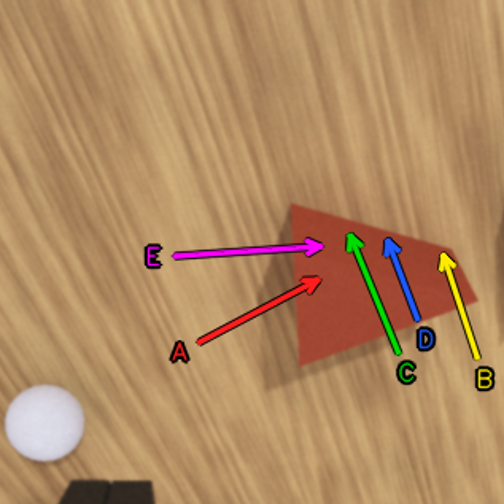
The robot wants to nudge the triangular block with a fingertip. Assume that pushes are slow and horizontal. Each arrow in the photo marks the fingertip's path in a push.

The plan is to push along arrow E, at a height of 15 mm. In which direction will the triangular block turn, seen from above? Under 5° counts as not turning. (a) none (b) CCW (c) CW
c
